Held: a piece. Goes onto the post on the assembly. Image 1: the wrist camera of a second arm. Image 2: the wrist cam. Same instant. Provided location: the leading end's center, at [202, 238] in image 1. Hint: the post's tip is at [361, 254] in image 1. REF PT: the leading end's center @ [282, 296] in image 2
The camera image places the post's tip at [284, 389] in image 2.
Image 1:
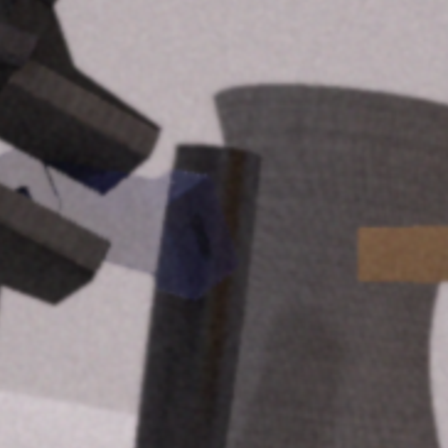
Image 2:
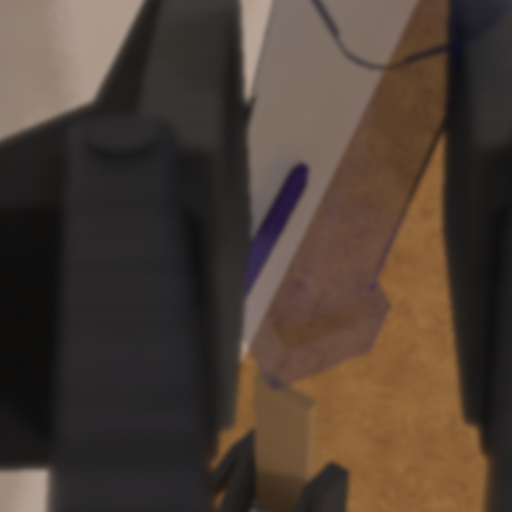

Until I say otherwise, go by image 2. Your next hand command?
Swing the piece's back end 9° left and 4° away from the camera, pivoting on its leading end. Roll it 31° counterclockwise, as seen from its back end. Shift the piece 5.6 mm away from the camera. Then slide it straight on.

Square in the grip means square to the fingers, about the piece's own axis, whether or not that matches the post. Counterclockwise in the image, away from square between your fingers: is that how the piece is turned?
Yes

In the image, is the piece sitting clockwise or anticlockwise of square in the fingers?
anticlockwise
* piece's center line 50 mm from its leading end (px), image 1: [29, 196]
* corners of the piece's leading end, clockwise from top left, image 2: [192, 242], [293, 206], [373, 351], [270, 394]
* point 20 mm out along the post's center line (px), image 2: [285, 300]
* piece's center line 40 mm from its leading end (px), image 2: [360, 65]
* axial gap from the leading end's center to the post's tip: 29.9 mm
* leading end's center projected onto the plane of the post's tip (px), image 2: [281, 432]
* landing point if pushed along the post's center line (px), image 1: [340, 236]

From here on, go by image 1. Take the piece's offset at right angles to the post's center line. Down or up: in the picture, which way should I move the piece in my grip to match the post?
down

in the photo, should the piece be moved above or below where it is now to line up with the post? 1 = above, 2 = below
2
